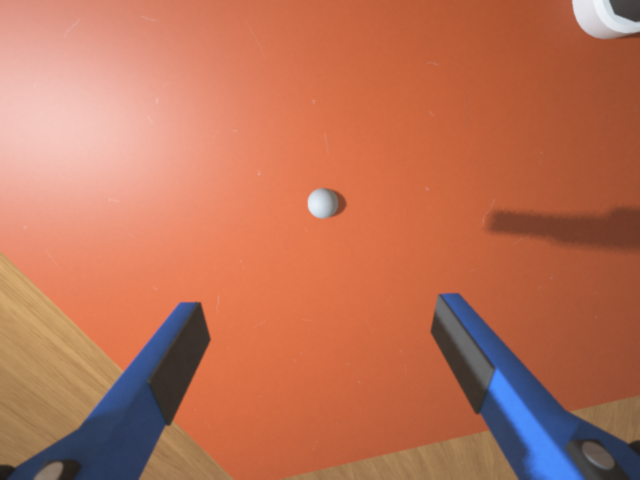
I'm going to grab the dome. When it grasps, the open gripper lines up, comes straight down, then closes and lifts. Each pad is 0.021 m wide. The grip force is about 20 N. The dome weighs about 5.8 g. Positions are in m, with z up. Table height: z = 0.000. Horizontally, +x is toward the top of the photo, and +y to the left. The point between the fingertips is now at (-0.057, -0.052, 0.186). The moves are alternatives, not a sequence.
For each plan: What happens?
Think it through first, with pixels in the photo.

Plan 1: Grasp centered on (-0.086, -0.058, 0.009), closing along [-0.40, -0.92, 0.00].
Open fingertips: (280, 210) and (362, 242)
Their height above the table: 0.009 m
Way in: clear.
The fingers overlap it by 0.002 m from their tips.
They only catch its edge, so the first finger pushes it aside.
Answer: A finger catches its edge, and pushes it aside.

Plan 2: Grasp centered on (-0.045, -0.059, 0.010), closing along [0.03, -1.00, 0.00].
Open fingertips: (275, 192) and (371, 189)
Their height above the table: 0.010 m
Way in: clear.
The fingers overlap it by 0.005 m from their tips.
They meet a corner or a slope.
That's too steep for friction to hold.
Answer: It slips out of the fingers as they lift.
